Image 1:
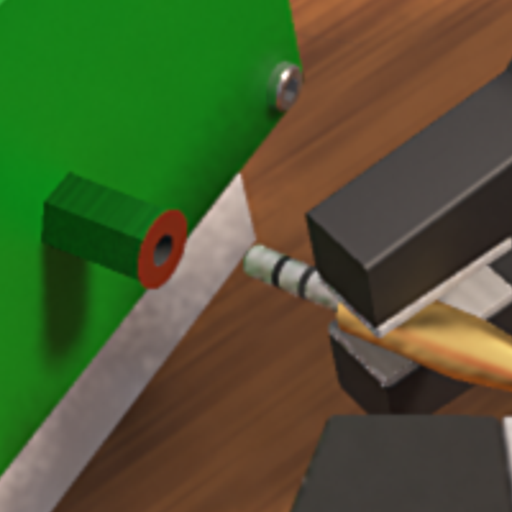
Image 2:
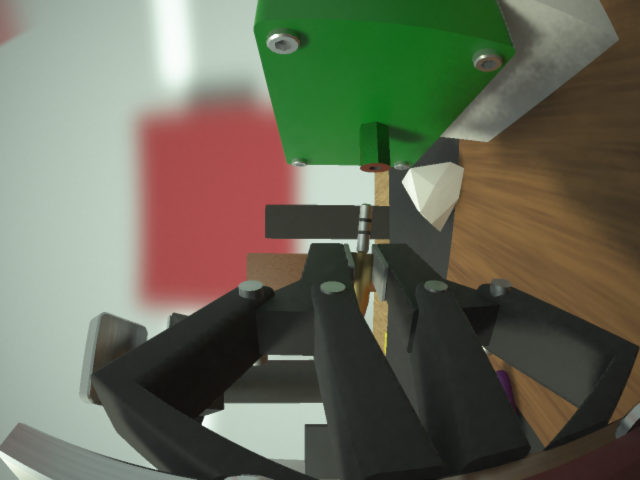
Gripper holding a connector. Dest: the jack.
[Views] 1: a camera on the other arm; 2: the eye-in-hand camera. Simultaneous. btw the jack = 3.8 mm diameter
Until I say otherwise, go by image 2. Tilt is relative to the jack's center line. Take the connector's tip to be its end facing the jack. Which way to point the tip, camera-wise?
Away from the camera.
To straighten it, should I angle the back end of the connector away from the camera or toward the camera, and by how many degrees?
Toward the camera, 4 degrees
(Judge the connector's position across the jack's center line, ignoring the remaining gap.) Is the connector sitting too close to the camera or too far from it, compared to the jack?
Too close
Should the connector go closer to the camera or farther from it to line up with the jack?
Farther
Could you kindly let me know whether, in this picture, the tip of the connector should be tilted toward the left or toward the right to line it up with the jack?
The tip should be tilted toward the left.
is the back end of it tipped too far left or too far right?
left
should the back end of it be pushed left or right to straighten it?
right
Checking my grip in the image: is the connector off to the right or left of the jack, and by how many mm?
Left, 2.8 mm
